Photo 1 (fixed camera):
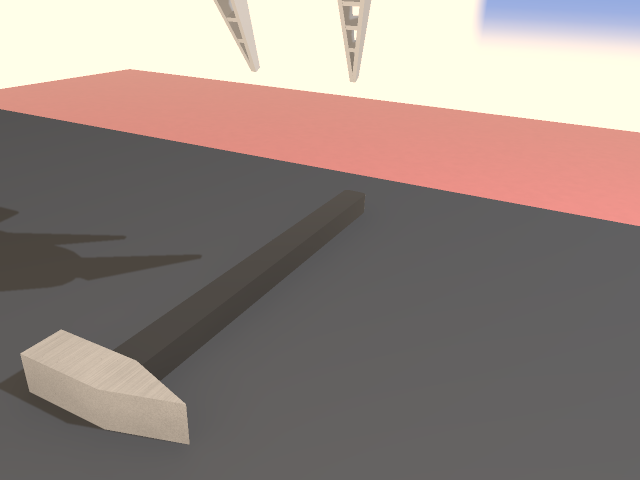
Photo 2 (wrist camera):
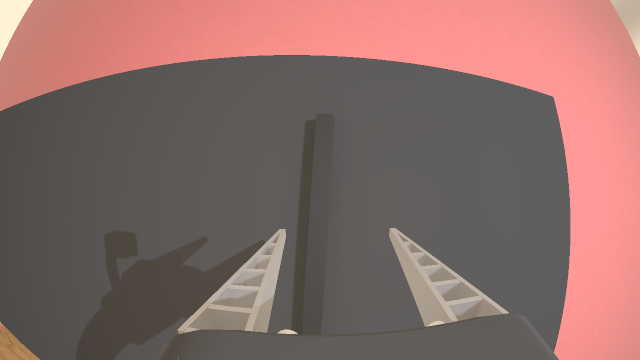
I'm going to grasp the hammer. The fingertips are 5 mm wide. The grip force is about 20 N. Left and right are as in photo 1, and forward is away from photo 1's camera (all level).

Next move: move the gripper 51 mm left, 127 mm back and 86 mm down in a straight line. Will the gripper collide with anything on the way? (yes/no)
no
